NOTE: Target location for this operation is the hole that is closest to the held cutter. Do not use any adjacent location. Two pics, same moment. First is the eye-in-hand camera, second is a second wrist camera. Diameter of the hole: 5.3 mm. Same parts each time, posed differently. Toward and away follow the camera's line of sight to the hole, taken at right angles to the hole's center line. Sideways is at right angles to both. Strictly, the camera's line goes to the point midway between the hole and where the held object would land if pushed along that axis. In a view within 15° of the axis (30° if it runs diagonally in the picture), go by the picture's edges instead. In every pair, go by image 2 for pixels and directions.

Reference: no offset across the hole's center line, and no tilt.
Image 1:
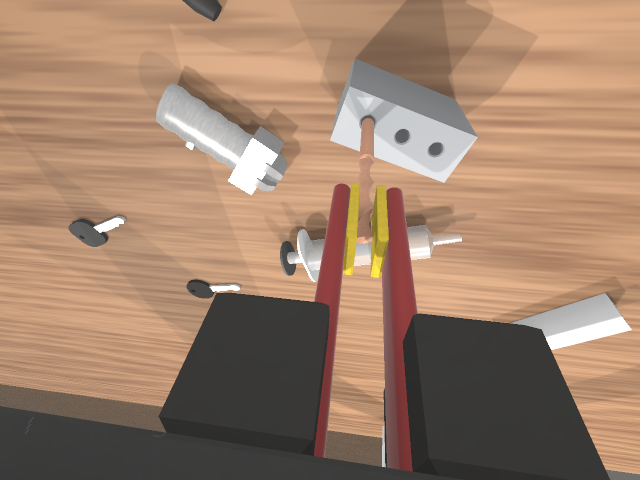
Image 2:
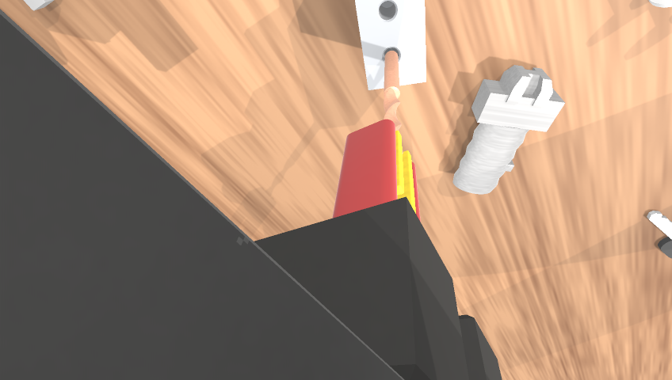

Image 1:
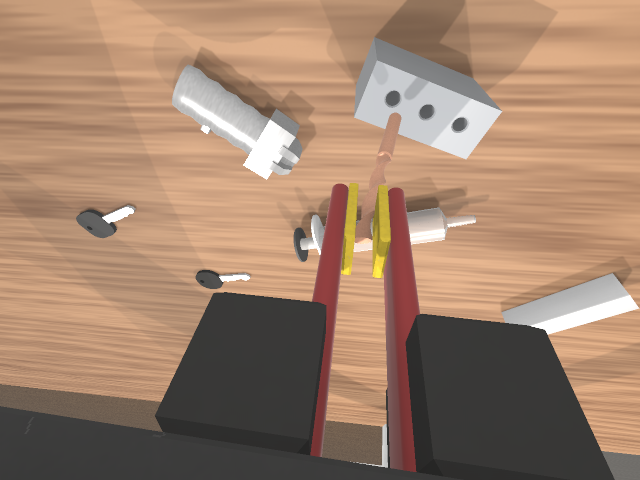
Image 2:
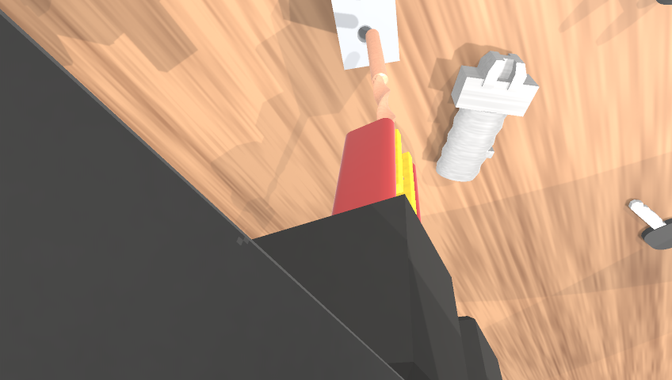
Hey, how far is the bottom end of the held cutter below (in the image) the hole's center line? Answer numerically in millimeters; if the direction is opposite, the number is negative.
-2.4
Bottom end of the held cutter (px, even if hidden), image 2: [372, 35]

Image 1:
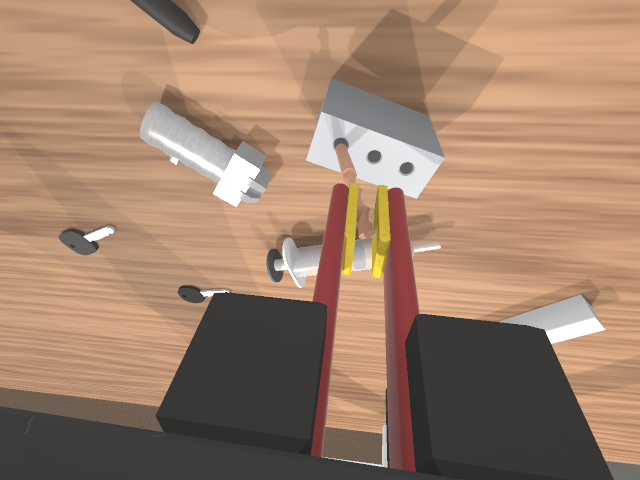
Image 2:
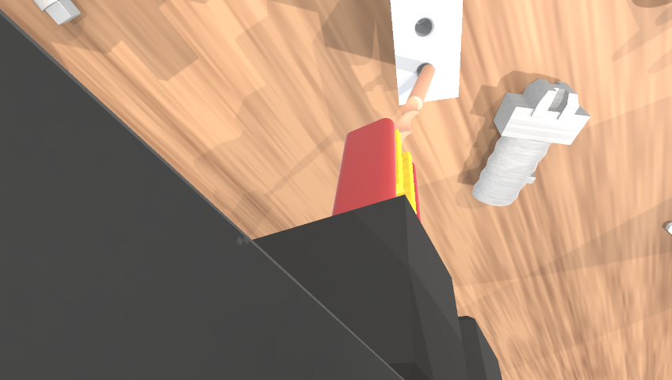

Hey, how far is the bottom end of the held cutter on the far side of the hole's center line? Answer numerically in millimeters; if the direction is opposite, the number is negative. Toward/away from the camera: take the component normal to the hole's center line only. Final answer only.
-0.3
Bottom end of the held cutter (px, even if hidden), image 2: [428, 70]

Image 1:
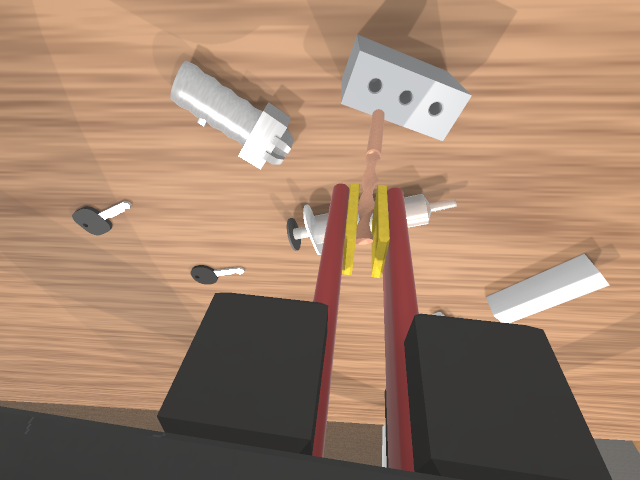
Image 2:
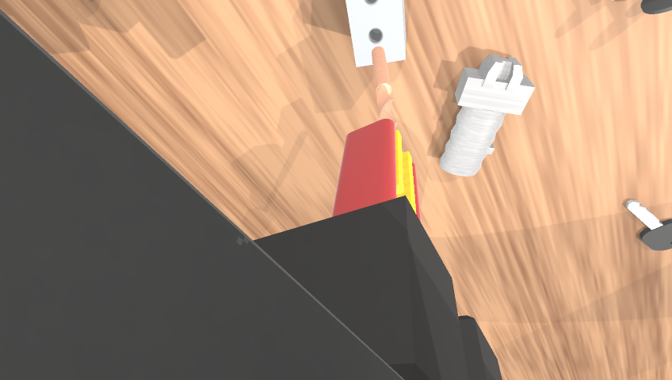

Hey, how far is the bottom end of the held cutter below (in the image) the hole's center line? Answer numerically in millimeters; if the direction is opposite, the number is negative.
-1.3
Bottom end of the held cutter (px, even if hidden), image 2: [378, 52]
